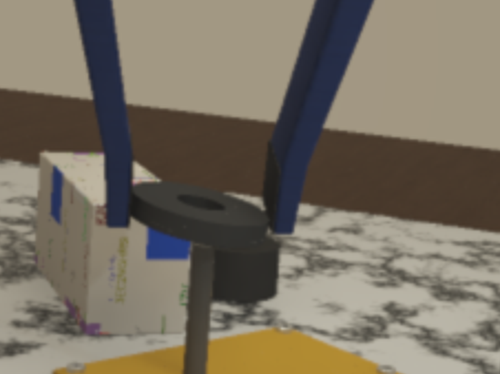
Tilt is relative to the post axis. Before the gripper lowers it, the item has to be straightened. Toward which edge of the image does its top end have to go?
Left
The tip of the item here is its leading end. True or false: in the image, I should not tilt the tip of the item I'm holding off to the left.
True
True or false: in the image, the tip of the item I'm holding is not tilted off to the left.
False
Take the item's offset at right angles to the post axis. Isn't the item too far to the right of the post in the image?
No
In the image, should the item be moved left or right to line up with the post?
Right
